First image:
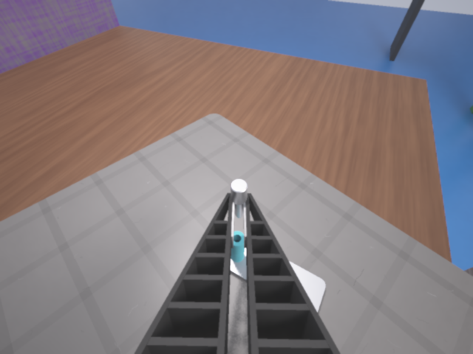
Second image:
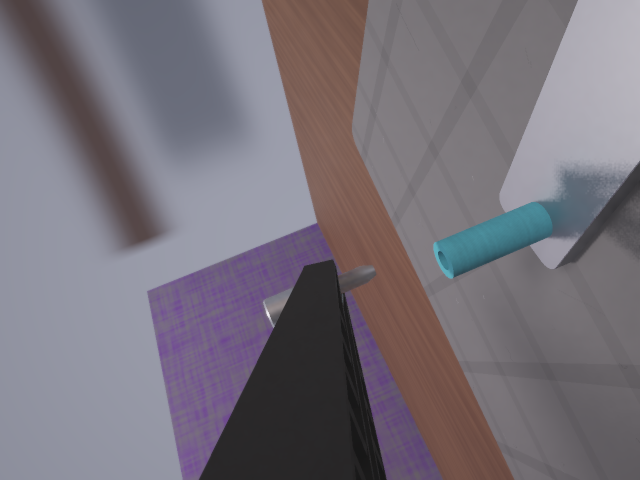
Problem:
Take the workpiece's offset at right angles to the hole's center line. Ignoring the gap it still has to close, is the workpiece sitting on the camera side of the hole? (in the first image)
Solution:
No
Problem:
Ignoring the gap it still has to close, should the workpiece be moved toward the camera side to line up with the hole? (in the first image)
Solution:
Yes
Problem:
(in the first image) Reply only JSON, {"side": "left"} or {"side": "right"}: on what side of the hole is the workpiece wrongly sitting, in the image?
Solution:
{"side": "right"}
